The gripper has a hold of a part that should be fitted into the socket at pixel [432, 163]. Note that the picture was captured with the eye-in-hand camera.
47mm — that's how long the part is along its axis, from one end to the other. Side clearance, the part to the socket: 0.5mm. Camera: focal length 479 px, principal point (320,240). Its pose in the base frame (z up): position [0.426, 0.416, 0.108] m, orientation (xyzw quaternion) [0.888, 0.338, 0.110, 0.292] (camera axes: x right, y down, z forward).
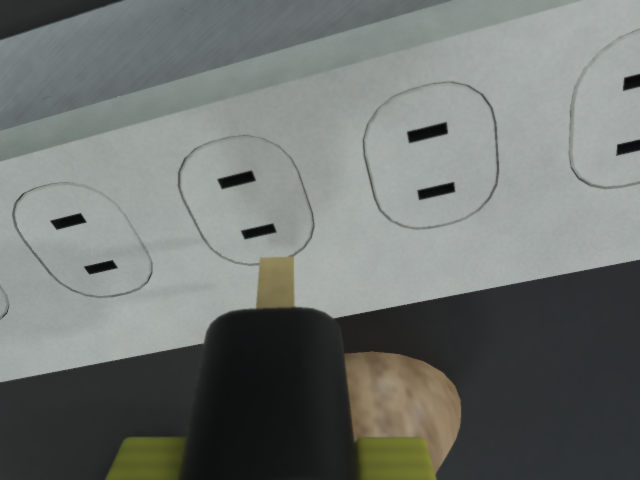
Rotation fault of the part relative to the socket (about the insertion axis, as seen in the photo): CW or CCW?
CW
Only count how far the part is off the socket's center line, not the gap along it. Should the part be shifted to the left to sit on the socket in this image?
No
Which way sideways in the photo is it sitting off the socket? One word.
left
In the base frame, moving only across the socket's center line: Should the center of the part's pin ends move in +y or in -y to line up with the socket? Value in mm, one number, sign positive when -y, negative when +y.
-35
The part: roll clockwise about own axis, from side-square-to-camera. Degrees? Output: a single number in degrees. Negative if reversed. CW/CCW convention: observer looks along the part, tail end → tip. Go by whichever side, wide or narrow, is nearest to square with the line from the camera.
-4
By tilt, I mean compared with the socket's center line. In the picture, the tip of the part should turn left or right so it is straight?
right
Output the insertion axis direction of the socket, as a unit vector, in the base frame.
[0.00, 0.00, -1.00]
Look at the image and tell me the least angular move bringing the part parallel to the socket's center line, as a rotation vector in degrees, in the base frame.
[2, -2, 0]
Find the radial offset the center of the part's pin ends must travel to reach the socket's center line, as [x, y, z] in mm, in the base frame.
[8.2, 34.8, 0.0]
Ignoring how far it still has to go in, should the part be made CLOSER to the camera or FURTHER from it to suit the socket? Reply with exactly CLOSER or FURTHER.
CLOSER
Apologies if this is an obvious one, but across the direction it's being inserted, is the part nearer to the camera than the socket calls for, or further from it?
further
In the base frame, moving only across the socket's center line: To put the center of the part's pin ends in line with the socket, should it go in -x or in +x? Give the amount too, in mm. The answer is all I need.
8 mm +x
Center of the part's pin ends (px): (278,284)
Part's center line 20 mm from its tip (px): (276,366)
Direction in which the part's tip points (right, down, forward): [-0.05, -0.59, 0.81]
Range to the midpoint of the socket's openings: 9.4 cm
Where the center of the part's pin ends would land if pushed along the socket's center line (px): (282,249)
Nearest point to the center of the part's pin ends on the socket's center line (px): (444,194)
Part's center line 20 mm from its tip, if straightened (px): (270,366)
